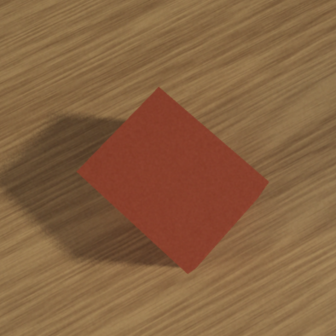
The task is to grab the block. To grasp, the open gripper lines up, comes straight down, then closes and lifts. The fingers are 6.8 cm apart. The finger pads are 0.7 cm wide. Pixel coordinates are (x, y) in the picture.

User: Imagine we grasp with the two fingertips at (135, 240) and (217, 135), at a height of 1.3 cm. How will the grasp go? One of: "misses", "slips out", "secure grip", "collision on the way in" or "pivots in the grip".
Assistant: secure grip
